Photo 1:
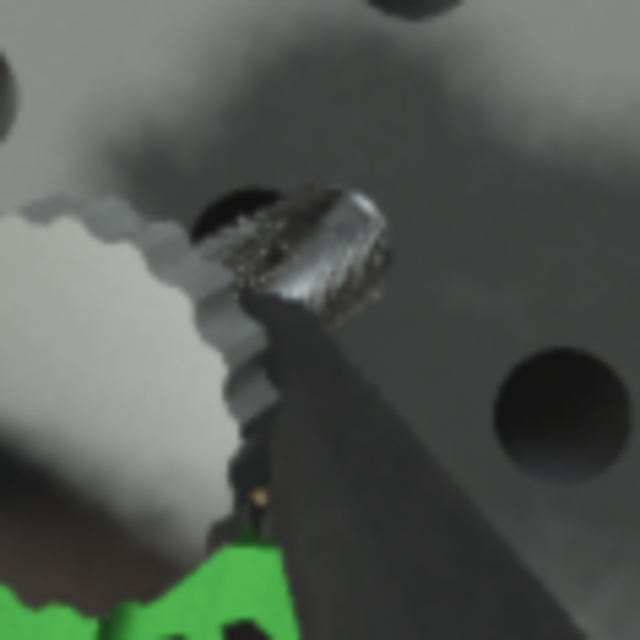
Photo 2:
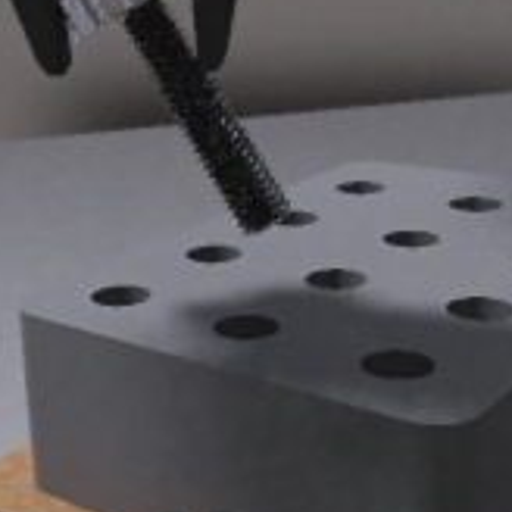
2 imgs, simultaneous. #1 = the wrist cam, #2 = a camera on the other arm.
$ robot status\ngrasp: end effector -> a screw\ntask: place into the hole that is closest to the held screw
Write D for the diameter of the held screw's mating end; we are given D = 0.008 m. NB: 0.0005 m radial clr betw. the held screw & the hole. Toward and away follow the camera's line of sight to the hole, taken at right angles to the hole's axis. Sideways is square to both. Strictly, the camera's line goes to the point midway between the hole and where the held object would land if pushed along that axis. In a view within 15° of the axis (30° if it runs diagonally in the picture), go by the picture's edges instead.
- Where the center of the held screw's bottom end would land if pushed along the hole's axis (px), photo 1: (298, 198)
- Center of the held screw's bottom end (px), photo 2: (268, 222)
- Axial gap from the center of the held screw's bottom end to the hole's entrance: 14 mm
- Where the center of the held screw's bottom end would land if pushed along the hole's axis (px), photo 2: (271, 317)
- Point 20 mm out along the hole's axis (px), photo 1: (301, 339)
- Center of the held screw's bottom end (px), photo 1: (332, 247)
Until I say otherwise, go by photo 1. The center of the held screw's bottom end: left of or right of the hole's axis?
Right
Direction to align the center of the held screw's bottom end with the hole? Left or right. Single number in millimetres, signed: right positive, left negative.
-4
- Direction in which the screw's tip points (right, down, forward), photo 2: [0.52, 0.85, 0.10]
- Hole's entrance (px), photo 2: (246, 327)
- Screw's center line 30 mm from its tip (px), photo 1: (128, 368)
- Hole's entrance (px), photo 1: (255, 256)
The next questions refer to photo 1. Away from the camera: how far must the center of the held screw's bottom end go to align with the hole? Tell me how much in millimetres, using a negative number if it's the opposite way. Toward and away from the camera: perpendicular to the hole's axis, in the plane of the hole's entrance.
2
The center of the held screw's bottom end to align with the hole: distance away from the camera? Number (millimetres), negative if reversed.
2
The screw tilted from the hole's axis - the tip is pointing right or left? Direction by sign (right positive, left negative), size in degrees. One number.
24
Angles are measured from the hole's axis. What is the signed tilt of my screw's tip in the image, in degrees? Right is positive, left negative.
24°
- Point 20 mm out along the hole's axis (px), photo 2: (241, 183)
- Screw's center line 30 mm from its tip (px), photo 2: (152, 28)
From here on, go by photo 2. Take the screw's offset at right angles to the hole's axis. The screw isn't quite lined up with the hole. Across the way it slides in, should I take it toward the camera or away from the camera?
toward
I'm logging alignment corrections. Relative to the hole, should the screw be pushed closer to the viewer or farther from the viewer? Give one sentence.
It should be pushed closer to the viewer.
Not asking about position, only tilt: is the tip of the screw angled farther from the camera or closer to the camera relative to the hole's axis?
Closer
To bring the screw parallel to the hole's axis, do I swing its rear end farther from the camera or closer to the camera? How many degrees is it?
Closer, 4°
